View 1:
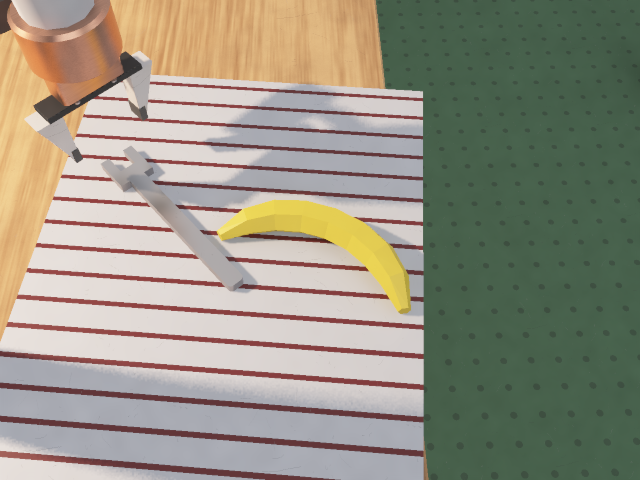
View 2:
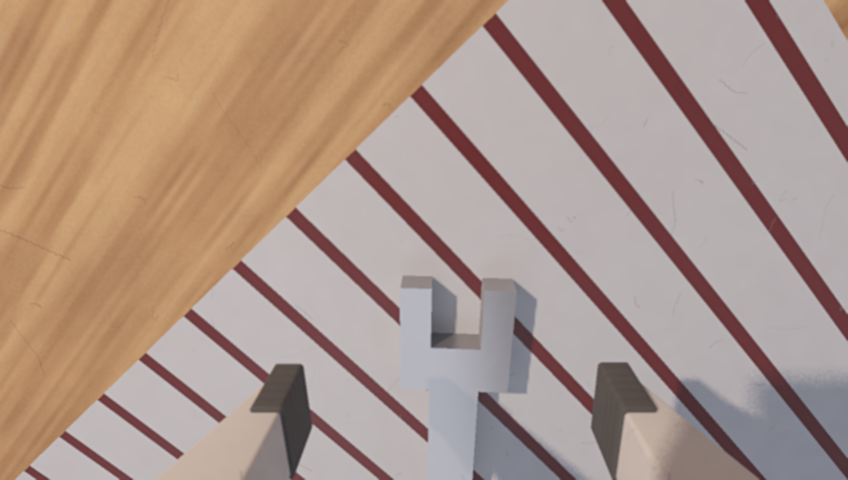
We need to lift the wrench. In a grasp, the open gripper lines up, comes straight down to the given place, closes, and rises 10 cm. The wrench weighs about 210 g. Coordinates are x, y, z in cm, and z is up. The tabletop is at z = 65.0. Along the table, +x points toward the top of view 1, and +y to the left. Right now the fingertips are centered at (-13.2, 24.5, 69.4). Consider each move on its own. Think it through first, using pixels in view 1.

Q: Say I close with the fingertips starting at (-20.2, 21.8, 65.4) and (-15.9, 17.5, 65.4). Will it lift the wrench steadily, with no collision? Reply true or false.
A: Open fingertips: (137, 228) and (193, 188)
Their height above the table: 0.4 cm
Way in: clear.
The fingers overlap it by 0.5 cm from their tips.
Width at the pads: 1.5 cm
Once gripped, the pads press on it head-on.
Weight: about 210 g
Center of mass: (168, 211), 0.5 cm horizontally from the middle of where it's gripped
The pads can hold that.
Answer: true

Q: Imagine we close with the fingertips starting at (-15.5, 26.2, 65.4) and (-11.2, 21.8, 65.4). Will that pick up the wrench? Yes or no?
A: Open fingertips: (96, 184) and (151, 148)
Their height above the table: 0.4 cm
Way in: clear.
The fingers overlap it by 0.5 cm from their tips.
Width at the pads: 3.3 cm
Once gripped, the pads press on it head-on.
Weight: about 210 g
Center of mass: (168, 211), 6.6 cm horizontally from the middle of where it's gripped
The pads can hold that.
Answer: Yes

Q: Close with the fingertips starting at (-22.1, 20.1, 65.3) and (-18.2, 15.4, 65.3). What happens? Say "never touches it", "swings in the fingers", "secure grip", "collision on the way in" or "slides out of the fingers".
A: Open fingertips: (155, 248) and (214, 209)
Their height above the table: 0.3 cm
Way in: clear.
The fingers overlap it by 0.5 cm from their tips.
Width at the pads: 1.4 cm
Once gripped, the pads press on it head-on.
Weight: about 210 g
Center of mass: (168, 211), 2.4 cm horizontally from the middle of where it's gripped
The pads can hold that.
Answer: secure grip

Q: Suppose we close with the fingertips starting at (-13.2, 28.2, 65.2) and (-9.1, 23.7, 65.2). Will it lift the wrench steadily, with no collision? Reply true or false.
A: Open fingertips: (79, 165) and (135, 131)
Their height above the table: 0.2 cm
Way in: clear.
Between the pads: nothing. They close 0.9 cm to the side of it.
Answer: false

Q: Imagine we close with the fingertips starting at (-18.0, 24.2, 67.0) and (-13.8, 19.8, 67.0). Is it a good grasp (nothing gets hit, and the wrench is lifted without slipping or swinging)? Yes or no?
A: Open fingertips: (109, 196) and (166, 157)
Their height above the table: 2.0 cm
Way in: clear.
Between the pads: nothing. They close 1.2 cm short of it.
Answer: No
